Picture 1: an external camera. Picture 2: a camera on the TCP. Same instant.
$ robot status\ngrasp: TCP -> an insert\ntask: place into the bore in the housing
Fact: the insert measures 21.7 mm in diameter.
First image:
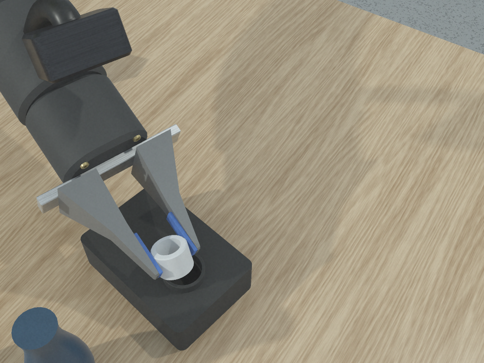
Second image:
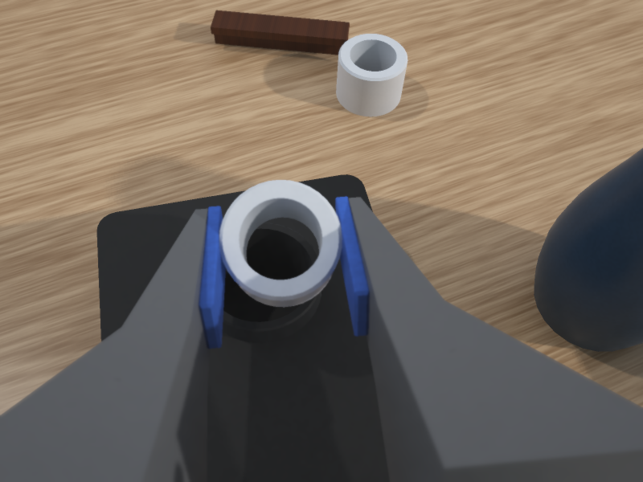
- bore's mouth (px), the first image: (183, 268)
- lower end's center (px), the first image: (175, 267)
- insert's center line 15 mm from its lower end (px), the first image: (168, 247)
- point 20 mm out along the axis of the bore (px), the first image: (181, 250)
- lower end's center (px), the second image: (282, 252)
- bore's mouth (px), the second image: (260, 273)
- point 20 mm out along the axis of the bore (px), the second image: (254, 219)
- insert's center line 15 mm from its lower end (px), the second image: (280, 239)
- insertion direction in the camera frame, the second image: [-0.02, 0.54, 0.84]
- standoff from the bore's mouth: 7 mm
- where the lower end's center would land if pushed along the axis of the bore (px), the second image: (283, 270)
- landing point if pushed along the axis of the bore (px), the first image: (176, 273)
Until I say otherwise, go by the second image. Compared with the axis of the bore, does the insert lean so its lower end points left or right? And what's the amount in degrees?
right, 1.7°
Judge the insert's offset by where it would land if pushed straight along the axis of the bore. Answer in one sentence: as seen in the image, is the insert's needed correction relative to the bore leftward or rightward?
Its needed correction is leftward.
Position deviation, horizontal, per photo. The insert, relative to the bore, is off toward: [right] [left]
Right
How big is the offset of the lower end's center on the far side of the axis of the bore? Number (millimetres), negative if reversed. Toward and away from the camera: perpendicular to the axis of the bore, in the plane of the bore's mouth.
0
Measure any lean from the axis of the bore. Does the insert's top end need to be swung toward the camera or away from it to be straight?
The top end needs to be swung away from the camera.
